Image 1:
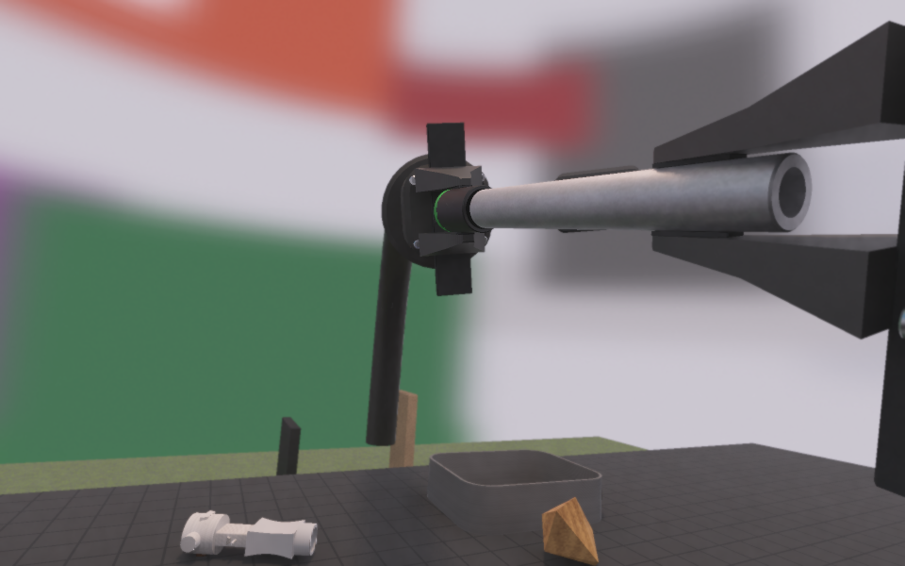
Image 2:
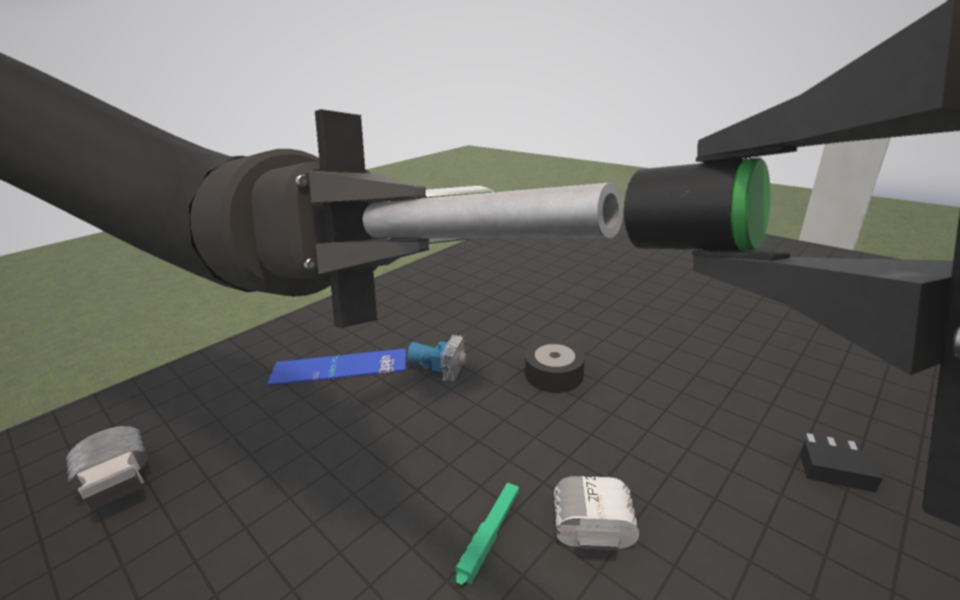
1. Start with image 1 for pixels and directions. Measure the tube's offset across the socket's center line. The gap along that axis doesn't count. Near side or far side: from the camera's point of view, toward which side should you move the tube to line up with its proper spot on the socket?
Far side
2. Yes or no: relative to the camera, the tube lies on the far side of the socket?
No
